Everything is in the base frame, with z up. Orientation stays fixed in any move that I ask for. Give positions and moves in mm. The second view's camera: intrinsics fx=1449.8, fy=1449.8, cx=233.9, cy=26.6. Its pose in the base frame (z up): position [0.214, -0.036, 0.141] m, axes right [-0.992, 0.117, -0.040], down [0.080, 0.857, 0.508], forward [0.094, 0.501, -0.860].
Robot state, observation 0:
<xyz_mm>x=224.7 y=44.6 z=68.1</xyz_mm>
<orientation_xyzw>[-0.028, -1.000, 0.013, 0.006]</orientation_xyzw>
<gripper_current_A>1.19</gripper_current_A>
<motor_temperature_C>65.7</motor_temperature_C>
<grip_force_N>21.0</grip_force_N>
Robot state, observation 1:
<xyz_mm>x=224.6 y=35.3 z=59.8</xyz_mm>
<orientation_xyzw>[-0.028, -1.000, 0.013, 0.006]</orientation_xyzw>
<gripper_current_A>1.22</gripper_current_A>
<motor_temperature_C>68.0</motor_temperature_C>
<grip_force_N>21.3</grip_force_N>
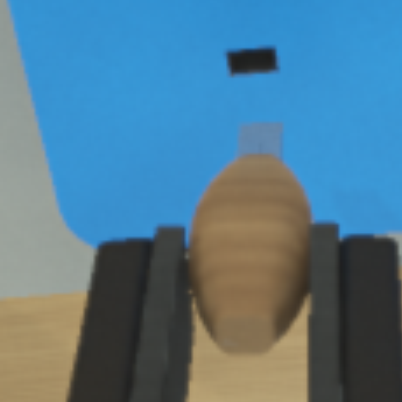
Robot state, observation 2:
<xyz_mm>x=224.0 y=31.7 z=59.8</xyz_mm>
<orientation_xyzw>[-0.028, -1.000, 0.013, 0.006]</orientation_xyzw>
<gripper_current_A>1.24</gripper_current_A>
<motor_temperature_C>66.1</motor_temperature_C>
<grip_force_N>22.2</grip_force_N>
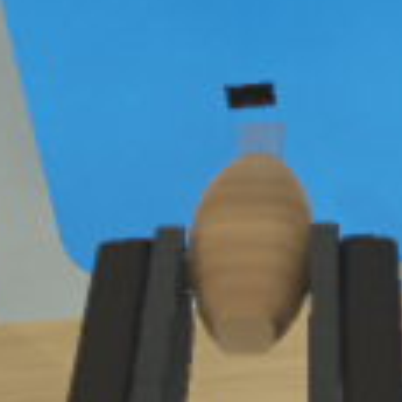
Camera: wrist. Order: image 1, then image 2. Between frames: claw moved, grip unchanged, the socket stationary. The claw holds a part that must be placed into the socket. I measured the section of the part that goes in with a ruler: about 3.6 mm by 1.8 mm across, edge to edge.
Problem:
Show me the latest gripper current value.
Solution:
1.24 A

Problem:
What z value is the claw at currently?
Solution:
59.8

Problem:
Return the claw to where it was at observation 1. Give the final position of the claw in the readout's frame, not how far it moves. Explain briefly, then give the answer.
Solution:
Now at x=224.0 y=31.7 z=59.8
Move by x=0.6 y=3.6 z=0.0
x: 224.0 + 0.6 = 224.6
y: 31.7 + 3.6 = 35.3
z: 59.8 + 0.0 = 59.8
Answer: x=224.6 y=35.3 z=59.8

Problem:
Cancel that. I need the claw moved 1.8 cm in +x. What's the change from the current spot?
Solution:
x=18.0 y=0.0 z=0.0
